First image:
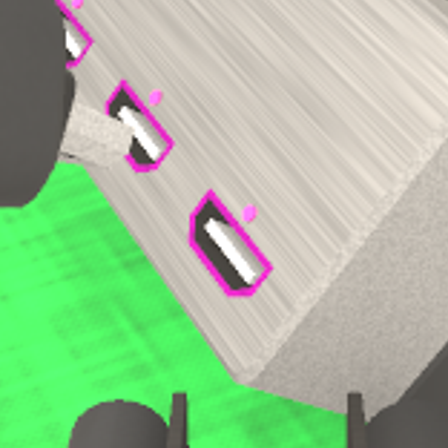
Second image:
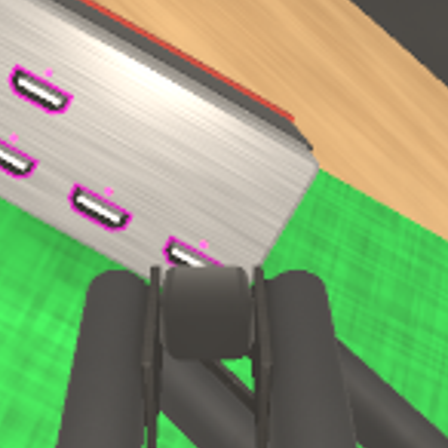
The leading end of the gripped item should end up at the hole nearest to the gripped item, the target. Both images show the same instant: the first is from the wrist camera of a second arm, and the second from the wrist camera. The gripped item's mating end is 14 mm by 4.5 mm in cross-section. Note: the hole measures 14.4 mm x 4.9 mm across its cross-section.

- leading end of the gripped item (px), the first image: [87, 144]
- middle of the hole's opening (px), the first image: [224, 248]
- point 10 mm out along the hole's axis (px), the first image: [164, 224]
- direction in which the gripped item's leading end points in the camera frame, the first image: [0.65, 0.22, 0.72]
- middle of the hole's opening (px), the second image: [192, 262]
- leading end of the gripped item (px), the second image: [205, 275]
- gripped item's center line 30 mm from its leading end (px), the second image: [207, 325]
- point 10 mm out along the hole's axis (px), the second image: [192, 274]
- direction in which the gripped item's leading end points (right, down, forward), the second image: [-0.02, -0.23, 0.97]
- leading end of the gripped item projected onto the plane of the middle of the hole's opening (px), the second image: [205, 244]
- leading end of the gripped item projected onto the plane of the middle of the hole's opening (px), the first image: [252, 215]
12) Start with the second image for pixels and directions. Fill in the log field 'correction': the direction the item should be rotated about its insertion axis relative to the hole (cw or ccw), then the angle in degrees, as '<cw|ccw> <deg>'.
cw 30
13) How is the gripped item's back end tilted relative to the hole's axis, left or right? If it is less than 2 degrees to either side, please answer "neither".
neither
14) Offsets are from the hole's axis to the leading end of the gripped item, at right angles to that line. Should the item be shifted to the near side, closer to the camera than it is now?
No
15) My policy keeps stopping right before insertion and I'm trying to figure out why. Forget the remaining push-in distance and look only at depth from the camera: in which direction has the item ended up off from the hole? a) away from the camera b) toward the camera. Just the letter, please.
b
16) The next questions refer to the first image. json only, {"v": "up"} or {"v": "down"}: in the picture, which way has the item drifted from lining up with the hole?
{"v": "up"}
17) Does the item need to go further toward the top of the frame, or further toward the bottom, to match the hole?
Further toward the bottom
